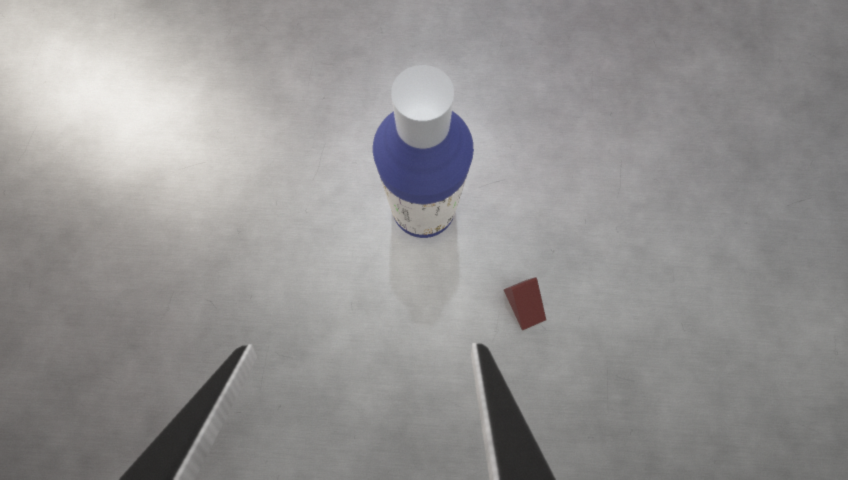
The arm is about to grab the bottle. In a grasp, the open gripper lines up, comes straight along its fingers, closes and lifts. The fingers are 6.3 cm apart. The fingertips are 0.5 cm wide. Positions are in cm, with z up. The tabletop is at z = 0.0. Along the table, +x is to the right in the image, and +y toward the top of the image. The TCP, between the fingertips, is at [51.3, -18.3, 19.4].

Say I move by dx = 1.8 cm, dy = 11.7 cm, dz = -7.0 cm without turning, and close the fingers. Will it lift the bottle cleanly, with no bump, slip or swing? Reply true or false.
true
